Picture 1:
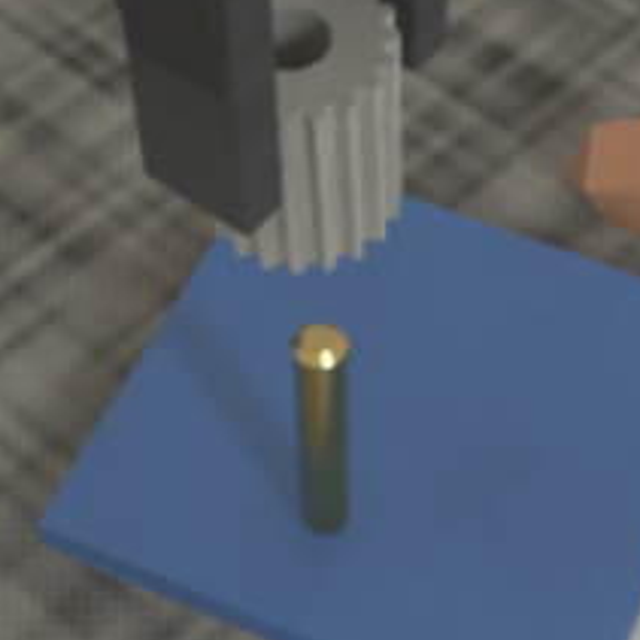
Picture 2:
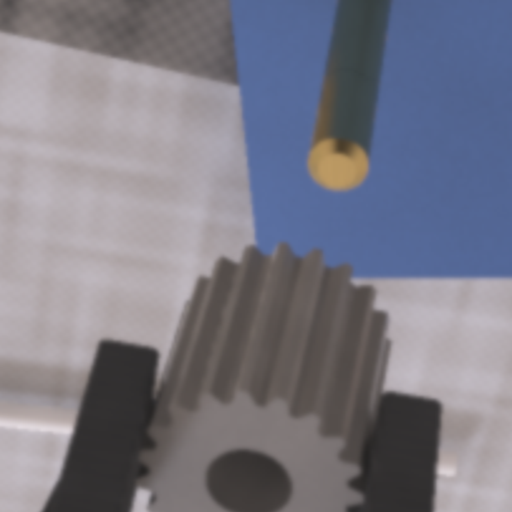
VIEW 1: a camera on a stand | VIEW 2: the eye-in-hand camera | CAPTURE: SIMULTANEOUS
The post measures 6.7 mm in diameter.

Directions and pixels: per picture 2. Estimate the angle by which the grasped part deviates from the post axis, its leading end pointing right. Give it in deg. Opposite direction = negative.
2
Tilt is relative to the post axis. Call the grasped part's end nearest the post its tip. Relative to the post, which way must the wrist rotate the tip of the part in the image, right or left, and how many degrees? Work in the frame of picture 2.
Left, 2 degrees
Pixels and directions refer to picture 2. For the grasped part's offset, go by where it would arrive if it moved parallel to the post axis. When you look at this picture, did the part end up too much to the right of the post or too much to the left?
left
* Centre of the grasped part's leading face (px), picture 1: (304, 193)
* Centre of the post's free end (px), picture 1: (319, 338)
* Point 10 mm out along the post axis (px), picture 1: (317, 289)
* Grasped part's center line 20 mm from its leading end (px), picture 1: (292, 66)
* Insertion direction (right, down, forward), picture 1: [0.04, 0.53, 0.85]
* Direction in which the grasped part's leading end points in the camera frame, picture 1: [0.06, 0.50, 0.86]
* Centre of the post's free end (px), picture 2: (337, 170)
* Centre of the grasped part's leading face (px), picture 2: (287, 330)
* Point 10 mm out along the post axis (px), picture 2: (329, 220)
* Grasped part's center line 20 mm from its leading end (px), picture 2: (255, 457)
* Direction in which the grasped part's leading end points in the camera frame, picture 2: [0.14, -0.62, 0.77]
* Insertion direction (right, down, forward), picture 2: [0.09, -0.63, 0.77]
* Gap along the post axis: 30 mm
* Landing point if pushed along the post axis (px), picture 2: (315, 171)
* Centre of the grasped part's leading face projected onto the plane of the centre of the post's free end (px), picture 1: (311, 353)
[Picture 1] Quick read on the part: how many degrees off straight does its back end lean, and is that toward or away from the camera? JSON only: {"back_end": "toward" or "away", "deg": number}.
{"back_end": "toward", "deg": 2}
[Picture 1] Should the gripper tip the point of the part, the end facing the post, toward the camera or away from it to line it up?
Toward the camera
